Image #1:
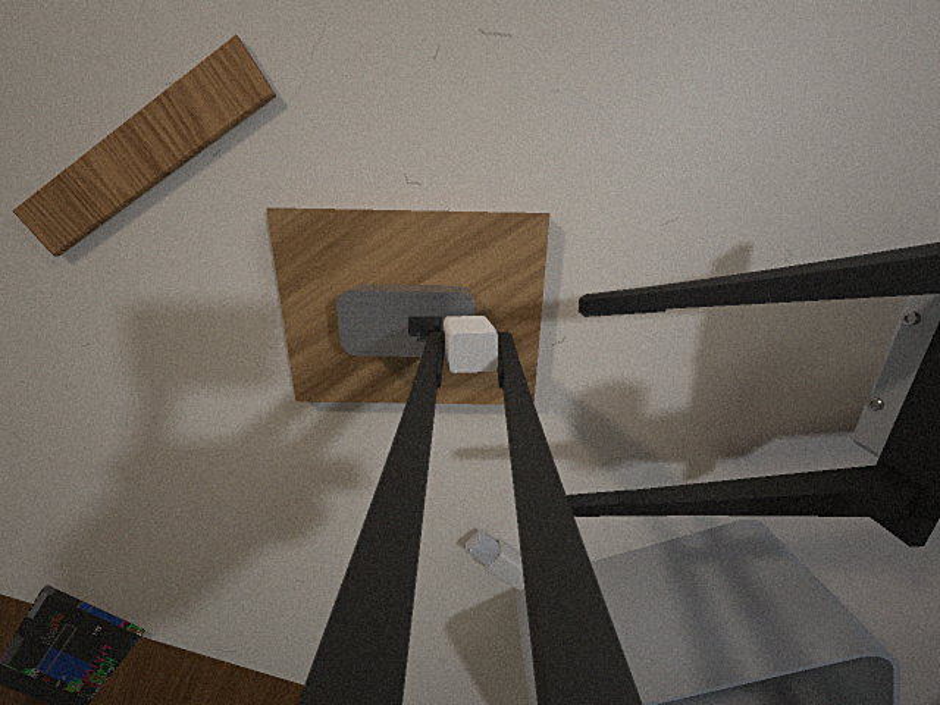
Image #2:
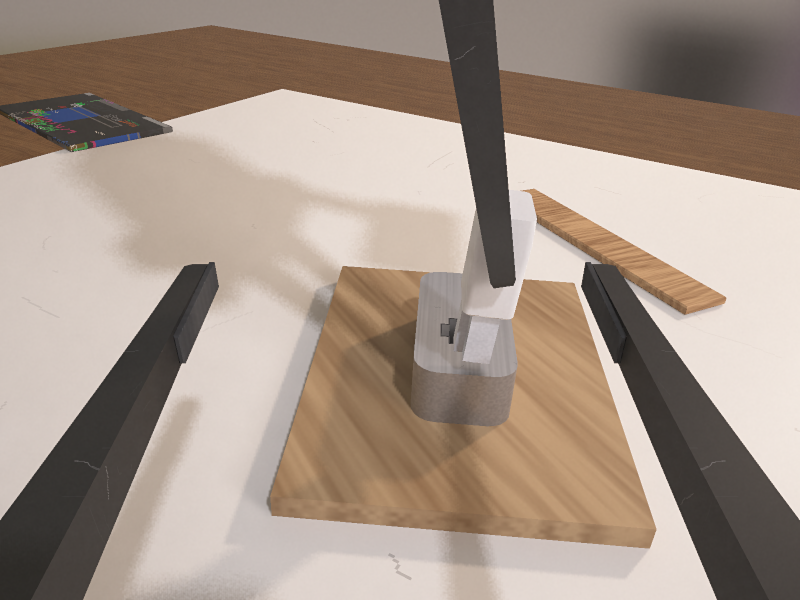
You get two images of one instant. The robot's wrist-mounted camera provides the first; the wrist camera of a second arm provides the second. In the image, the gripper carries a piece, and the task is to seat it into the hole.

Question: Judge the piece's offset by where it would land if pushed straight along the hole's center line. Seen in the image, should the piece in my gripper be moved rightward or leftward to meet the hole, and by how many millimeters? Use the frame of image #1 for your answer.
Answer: Leftward, 13.9 mm
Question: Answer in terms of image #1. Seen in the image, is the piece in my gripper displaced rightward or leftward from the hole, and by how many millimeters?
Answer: Rightward, 13.9 mm
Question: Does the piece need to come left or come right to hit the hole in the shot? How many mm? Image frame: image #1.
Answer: Left, 13.9 mm
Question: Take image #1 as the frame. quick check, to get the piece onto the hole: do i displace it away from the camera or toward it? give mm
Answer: away from the camera, 5.7 mm
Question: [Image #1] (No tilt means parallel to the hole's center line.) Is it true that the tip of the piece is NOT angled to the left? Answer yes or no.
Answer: no
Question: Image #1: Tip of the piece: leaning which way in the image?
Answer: Left
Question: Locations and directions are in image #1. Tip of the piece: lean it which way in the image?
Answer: Right
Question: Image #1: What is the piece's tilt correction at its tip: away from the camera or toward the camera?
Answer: The tip needs 5° toward the camera.
